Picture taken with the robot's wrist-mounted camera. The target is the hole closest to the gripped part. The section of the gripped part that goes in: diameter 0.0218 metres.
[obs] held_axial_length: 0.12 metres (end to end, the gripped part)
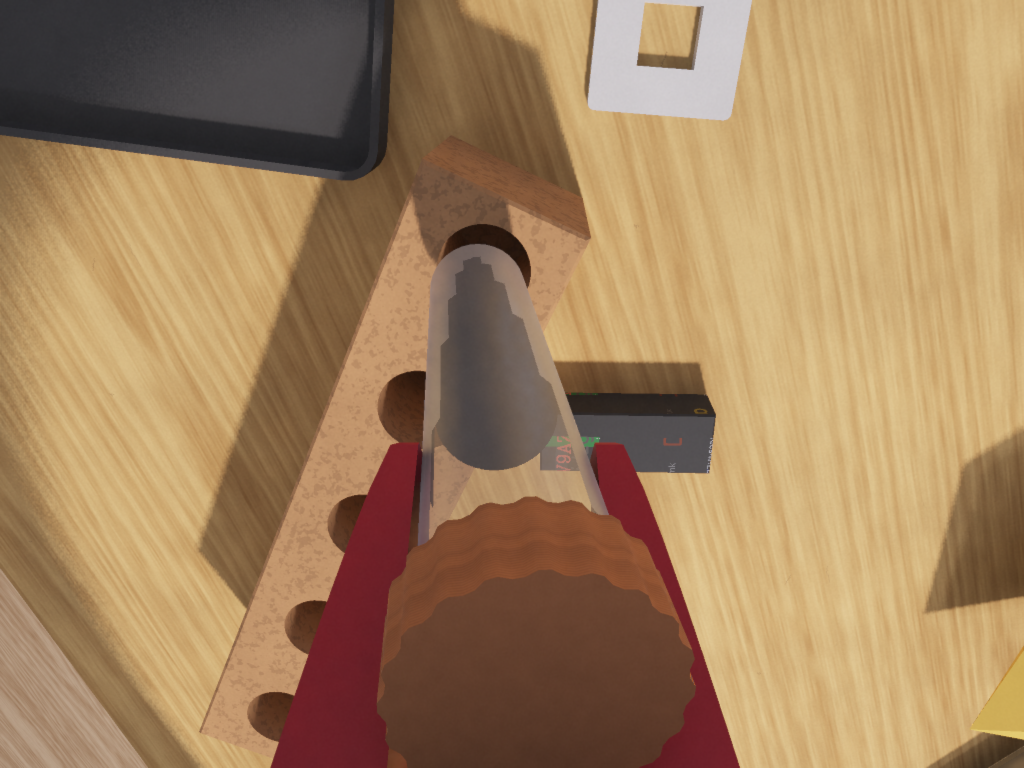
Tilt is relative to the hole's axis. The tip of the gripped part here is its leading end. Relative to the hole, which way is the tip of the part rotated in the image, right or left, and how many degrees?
Left, 7.4 degrees
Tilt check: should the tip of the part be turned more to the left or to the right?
right
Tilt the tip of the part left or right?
Right
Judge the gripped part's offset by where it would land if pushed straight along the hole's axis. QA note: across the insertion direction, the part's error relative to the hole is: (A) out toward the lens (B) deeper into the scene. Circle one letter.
B
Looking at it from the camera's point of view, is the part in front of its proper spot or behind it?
behind
